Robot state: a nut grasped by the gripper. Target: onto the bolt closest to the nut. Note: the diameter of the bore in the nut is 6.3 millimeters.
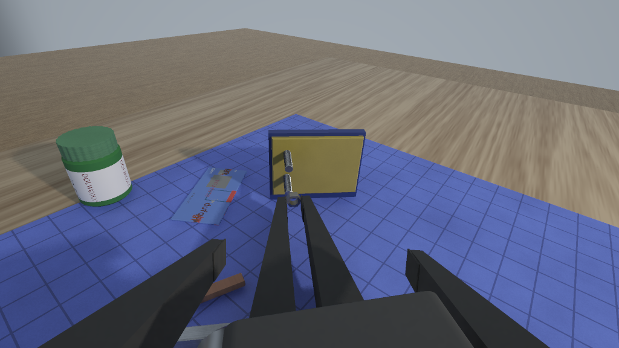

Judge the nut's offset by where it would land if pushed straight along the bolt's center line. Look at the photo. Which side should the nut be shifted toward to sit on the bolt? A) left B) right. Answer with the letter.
A
